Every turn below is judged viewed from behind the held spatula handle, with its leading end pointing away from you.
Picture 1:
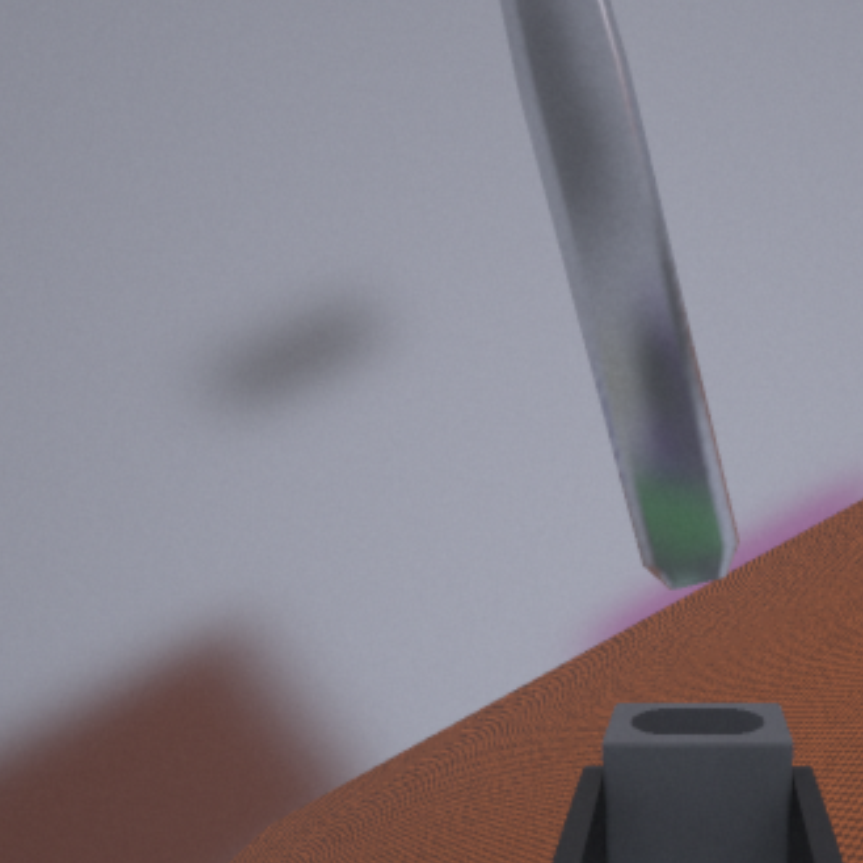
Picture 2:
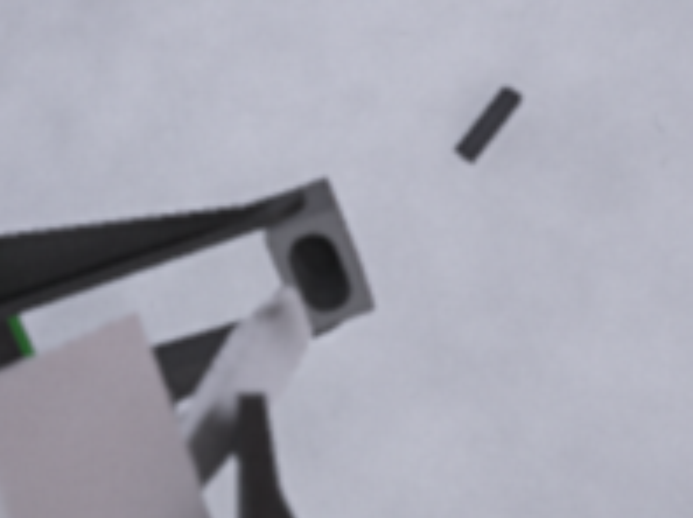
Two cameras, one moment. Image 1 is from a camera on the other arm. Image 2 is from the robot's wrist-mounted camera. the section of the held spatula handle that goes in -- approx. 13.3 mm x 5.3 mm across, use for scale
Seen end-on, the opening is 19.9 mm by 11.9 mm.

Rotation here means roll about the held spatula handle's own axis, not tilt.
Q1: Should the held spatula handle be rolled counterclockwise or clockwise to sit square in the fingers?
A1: clockwise

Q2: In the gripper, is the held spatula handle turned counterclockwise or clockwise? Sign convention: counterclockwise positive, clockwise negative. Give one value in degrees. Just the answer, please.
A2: 19.8
